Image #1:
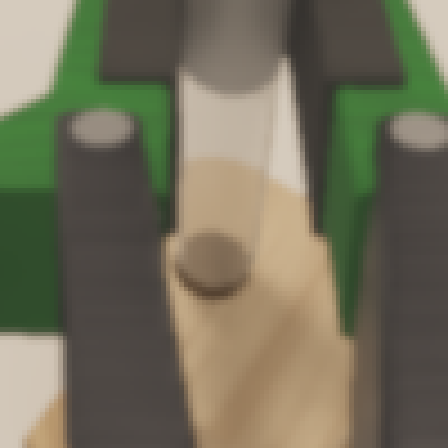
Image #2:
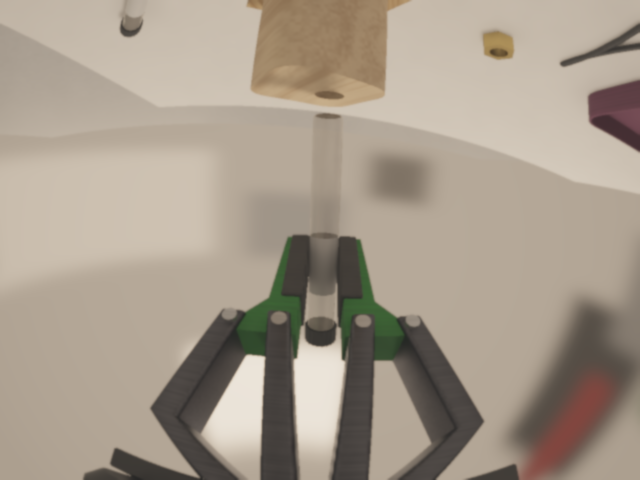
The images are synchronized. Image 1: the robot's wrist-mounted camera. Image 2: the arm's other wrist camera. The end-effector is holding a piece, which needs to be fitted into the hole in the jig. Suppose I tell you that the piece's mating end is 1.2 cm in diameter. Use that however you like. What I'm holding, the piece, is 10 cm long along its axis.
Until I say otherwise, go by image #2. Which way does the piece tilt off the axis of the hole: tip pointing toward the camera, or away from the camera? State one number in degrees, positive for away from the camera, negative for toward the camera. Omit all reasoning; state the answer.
+1
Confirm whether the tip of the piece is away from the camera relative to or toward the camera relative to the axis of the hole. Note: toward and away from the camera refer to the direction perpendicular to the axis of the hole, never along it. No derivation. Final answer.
toward
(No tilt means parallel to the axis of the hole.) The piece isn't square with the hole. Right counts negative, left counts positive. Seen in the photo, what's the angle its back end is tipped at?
-3°
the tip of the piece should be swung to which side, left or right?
right
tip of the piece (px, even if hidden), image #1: [216, 253]
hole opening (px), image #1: [212, 265]
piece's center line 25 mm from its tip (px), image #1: [223, 164]
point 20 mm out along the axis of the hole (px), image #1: [223, 200]
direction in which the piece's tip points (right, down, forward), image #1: [-0.01, 0.55, 0.84]
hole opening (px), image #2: [329, 95]
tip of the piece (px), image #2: [328, 116]
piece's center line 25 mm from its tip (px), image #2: [326, 176]
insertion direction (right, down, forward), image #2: [0.08, -0.97, -0.24]
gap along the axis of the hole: 9.9 mm
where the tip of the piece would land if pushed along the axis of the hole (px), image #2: [330, 93]
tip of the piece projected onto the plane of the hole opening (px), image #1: [211, 283]
